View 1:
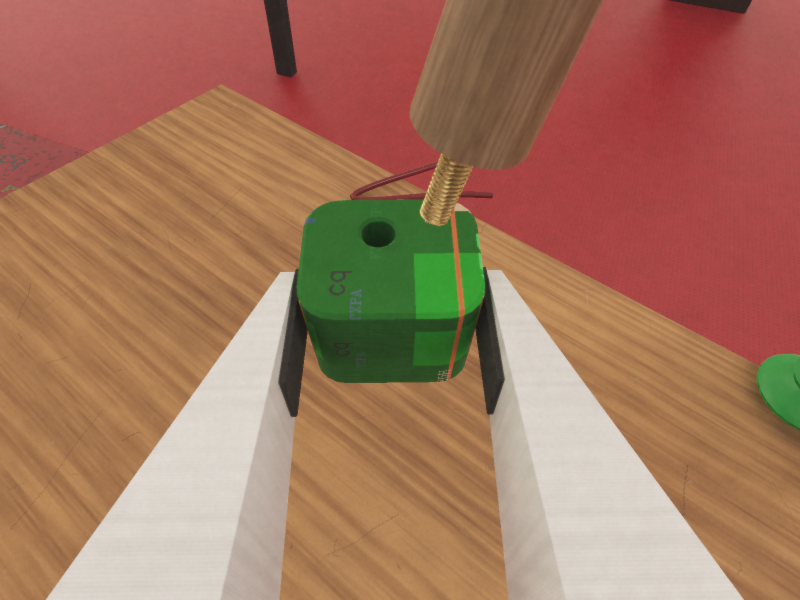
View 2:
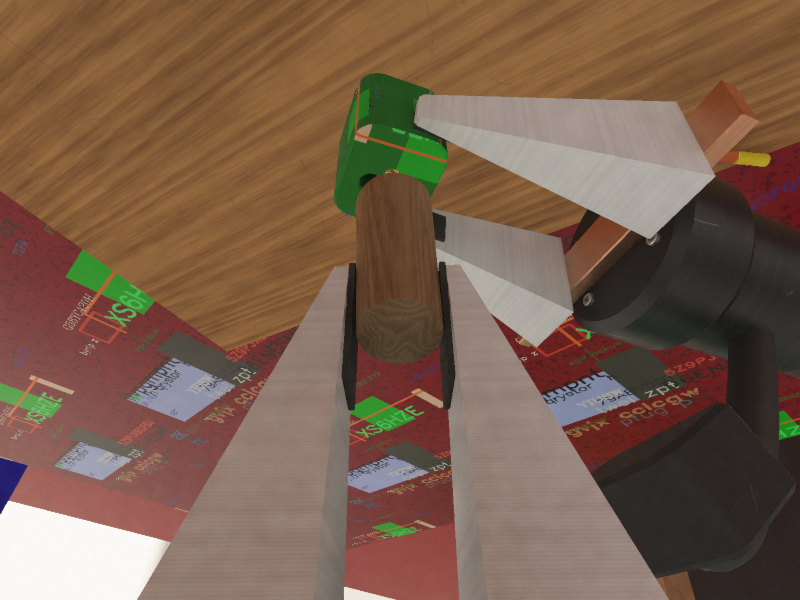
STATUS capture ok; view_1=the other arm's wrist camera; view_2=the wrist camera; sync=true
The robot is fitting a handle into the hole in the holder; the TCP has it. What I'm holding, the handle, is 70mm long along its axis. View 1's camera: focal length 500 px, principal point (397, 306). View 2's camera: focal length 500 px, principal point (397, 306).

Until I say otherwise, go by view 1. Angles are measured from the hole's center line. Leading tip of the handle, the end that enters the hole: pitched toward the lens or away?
Toward the lens

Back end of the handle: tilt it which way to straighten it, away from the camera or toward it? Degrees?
Toward the camera, 4°

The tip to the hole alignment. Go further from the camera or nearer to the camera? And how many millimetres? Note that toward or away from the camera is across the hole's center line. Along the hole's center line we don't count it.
3.2 mm further

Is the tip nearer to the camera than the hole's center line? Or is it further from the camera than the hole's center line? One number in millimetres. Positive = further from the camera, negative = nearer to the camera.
-3.2

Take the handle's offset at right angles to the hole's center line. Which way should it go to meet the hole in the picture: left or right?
Left

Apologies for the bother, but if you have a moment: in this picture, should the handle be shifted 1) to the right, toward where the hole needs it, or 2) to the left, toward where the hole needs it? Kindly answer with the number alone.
2
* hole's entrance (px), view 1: (378, 231)
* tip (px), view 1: (434, 215)
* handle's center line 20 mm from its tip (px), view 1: (471, 125)
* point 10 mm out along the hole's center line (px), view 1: (376, 197)
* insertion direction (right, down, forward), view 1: [0.00, 0.54, 0.84]
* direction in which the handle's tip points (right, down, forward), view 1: [-0.24, 0.57, 0.78]
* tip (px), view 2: (392, 178)
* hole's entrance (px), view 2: (370, 184)
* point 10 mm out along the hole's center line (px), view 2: (369, 204)
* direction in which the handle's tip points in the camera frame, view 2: [-0.03, -0.62, 0.79]
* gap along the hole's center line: 8.8 mm
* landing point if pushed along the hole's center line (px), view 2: (392, 160)
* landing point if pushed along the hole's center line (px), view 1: (431, 244)

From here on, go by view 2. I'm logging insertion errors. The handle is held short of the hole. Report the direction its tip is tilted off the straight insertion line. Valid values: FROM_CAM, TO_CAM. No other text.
FROM_CAM

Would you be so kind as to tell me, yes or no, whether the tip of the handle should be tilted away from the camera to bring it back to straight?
No
